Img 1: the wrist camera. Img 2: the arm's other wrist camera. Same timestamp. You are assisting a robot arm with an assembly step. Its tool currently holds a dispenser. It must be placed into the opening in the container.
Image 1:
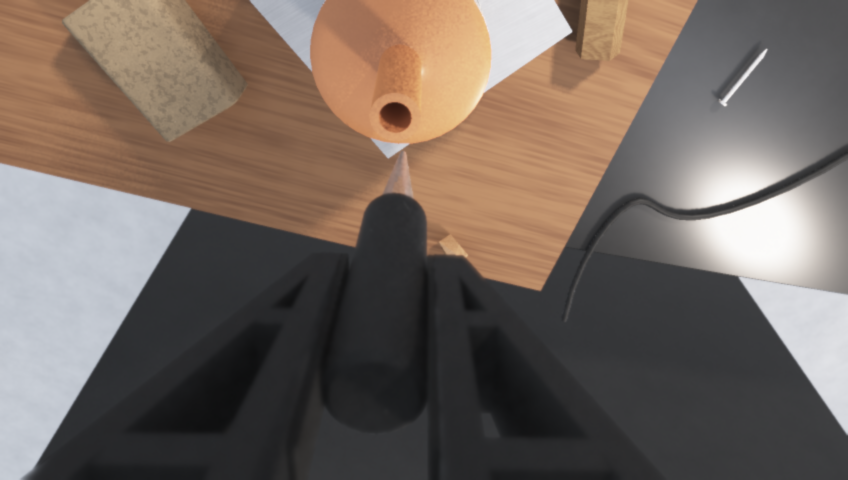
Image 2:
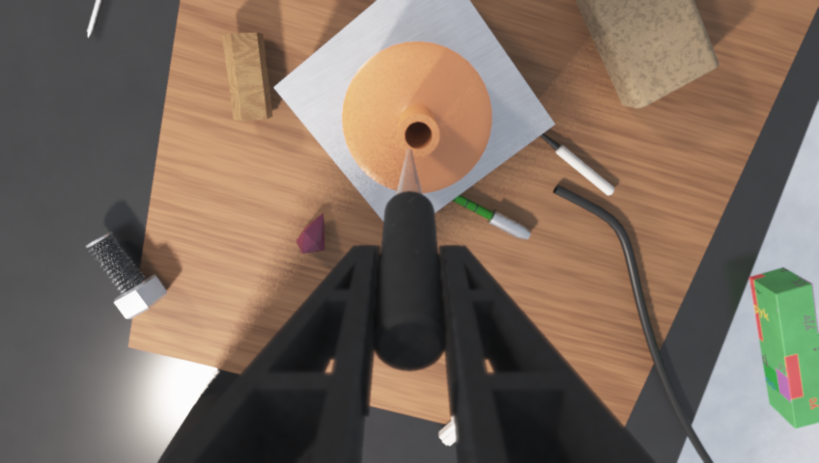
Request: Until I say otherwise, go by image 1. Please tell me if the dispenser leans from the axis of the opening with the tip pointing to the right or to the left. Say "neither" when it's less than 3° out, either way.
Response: neither
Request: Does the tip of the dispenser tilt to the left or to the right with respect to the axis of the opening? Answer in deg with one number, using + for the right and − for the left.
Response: 1
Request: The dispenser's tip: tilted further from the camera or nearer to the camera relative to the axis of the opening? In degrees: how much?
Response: 11° further
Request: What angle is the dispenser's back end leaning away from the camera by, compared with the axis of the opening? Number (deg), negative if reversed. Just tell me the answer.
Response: -11
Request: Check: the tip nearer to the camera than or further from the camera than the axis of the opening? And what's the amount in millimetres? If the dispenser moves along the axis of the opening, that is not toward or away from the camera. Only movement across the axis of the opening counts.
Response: 1.5 mm nearer
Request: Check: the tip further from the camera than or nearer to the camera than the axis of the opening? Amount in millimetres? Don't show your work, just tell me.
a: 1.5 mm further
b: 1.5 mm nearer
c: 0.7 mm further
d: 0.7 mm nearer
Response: b
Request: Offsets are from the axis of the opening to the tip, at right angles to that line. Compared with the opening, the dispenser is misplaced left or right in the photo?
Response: Right
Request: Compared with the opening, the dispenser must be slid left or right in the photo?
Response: Left
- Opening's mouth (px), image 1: (395, 117)
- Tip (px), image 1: (402, 154)
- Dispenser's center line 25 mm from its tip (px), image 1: (398, 188)
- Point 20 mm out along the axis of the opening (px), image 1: (392, 150)
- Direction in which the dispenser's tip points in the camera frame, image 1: [0.00, -0.42, 0.91]
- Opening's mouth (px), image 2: (418, 135)
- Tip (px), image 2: (409, 150)
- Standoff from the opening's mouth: 24.6 mm
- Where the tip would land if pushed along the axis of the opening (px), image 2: (409, 139)
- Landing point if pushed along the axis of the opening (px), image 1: (405, 113)
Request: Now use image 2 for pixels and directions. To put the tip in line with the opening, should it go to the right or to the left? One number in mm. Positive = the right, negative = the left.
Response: 2.9
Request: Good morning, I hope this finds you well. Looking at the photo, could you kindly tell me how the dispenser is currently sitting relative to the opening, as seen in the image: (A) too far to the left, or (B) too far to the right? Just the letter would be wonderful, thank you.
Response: A
